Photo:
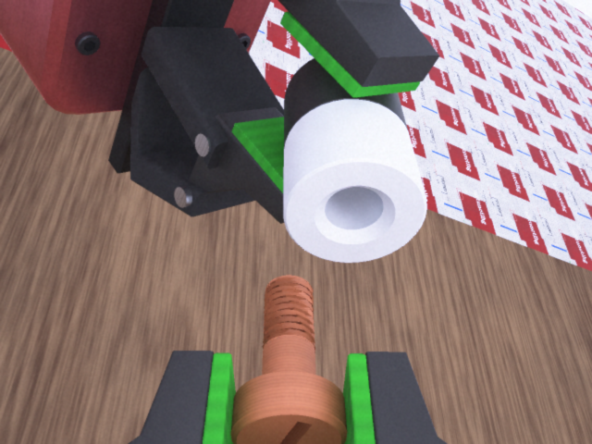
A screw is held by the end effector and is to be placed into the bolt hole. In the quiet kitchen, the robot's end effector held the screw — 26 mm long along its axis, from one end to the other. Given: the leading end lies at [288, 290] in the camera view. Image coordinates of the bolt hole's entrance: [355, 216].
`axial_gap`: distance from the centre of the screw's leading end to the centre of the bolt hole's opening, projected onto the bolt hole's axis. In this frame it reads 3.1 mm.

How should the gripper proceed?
Swing the screw's rear end 3 degrees to the far side, pivoting on its leading end. Move the screw 11.1 mm right and 13.0 mm to the near side. Then push it straight in.
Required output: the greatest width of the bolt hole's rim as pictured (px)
60
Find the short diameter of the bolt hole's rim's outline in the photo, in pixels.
43
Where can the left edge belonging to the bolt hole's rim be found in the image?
[325, 218]
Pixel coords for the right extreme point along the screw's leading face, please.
[312, 289]
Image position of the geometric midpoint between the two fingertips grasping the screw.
[289, 386]
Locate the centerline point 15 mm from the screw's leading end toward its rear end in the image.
[288, 368]
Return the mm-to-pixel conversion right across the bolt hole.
6.6
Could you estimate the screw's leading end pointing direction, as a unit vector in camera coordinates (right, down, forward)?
[-0.01, -0.66, 0.75]
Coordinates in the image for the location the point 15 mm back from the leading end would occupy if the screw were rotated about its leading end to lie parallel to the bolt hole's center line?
[289, 371]
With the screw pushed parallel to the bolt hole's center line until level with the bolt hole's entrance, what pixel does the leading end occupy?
[288, 276]
